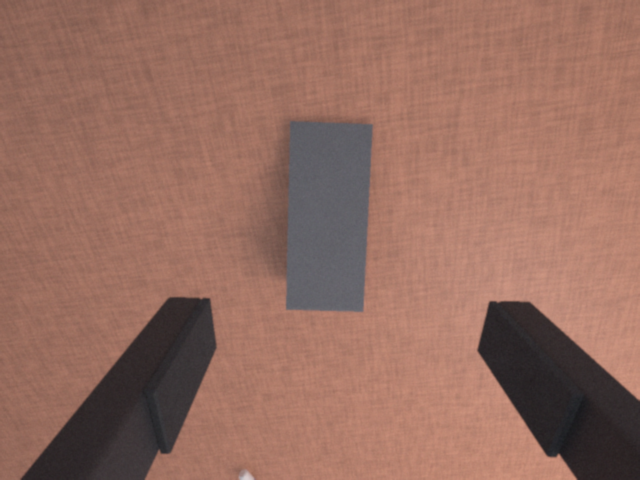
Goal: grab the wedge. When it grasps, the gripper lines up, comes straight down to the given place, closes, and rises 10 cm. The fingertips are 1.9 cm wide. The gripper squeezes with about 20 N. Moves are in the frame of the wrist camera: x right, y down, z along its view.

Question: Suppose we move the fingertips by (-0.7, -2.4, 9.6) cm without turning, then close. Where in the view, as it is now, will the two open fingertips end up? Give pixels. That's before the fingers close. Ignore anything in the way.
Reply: (254, 242) and (390, 244)

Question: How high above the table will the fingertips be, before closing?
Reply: 1.3 cm

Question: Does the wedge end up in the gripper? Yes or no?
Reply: Yes

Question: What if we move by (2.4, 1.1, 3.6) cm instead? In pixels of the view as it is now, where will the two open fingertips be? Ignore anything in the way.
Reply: (299, 327) and (495, 329)

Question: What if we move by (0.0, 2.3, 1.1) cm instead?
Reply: (225, 380) and (466, 382)
